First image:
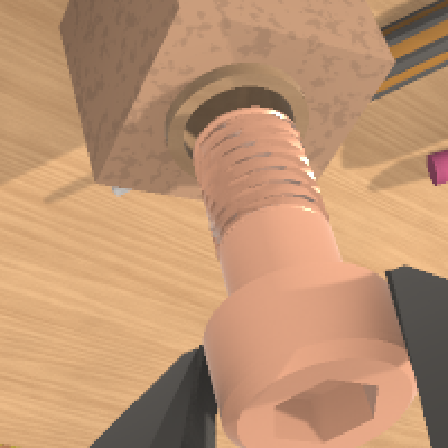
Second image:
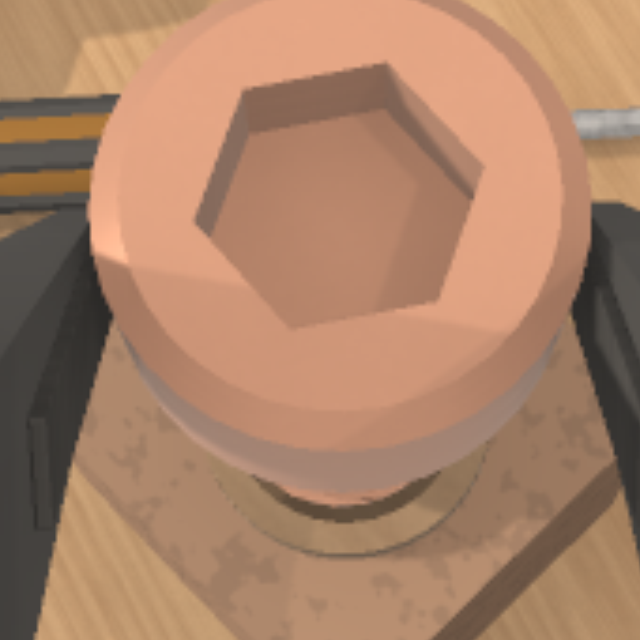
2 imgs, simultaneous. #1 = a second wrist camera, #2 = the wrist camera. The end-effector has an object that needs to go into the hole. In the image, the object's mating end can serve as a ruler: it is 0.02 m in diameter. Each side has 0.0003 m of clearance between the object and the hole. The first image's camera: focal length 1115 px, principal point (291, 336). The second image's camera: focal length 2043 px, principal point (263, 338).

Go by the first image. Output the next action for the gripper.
It's lined up and straight, so slide it straight in.
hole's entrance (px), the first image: (239, 130)
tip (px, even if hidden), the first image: (245, 146)
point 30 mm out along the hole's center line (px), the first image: (282, 255)
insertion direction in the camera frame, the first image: [-0.26, -0.79, 0.56]
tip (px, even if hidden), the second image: (341, 399)
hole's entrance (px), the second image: (344, 409)
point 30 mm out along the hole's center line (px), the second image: (333, 319)
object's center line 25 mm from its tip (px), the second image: (340, 327)
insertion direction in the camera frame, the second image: [0.07, 0.26, 0.96]
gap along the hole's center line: 4 mm
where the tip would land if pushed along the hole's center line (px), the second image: (342, 409)
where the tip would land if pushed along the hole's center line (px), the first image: (240, 130)
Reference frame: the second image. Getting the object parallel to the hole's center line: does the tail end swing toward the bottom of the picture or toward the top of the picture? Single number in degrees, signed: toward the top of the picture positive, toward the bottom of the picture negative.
1
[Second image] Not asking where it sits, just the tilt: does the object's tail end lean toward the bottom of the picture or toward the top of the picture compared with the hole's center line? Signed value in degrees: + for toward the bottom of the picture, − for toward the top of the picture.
1
